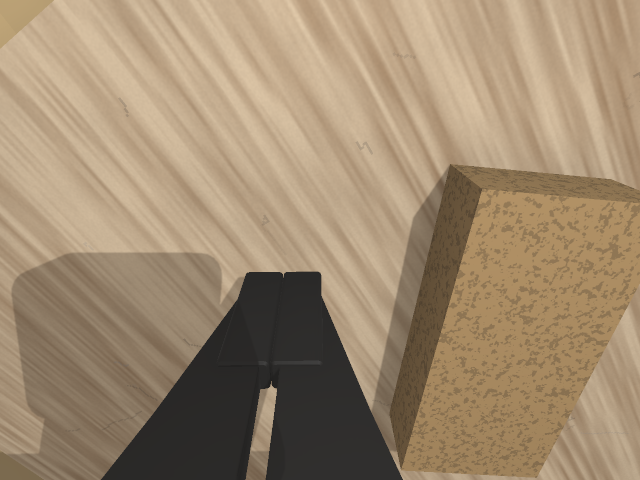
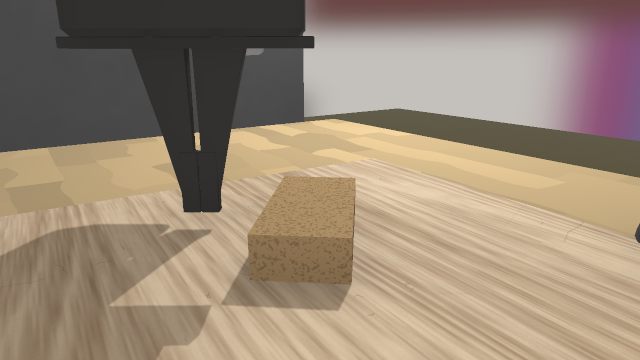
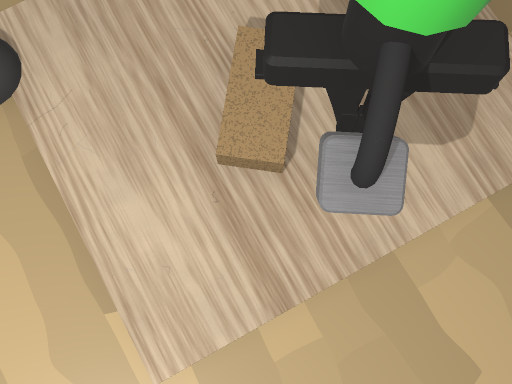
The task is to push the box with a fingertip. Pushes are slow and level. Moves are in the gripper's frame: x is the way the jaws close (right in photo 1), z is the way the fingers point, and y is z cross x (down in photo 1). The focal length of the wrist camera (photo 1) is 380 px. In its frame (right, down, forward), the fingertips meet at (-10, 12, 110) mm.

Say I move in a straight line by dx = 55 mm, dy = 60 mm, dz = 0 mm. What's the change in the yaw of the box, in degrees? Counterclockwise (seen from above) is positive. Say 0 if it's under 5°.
26
